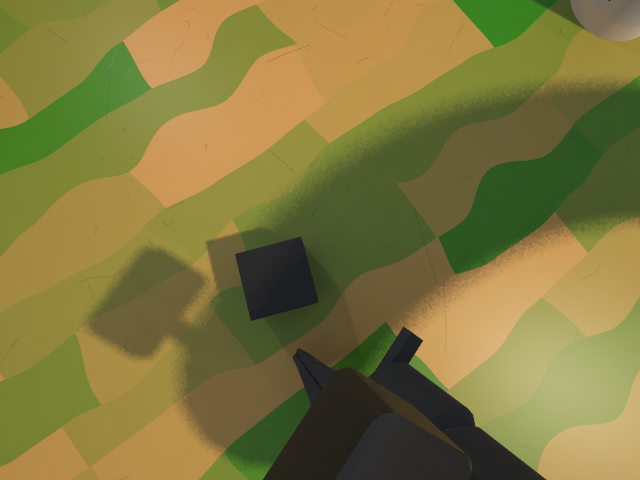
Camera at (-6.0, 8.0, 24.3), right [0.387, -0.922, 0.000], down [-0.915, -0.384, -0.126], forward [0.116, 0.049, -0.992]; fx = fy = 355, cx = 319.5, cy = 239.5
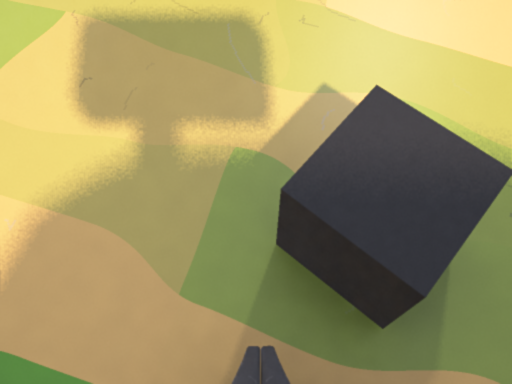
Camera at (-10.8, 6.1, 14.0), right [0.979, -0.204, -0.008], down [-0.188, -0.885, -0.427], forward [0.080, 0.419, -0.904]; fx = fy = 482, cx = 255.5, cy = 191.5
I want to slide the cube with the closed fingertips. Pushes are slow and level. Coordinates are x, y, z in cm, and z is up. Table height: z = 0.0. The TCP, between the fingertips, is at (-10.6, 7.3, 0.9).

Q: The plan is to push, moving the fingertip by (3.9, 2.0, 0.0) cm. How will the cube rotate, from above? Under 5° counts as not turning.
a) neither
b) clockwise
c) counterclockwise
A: c

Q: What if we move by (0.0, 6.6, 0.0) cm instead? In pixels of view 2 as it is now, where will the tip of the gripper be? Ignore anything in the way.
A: (216, 148)

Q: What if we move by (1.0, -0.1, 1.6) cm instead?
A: (303, 353)
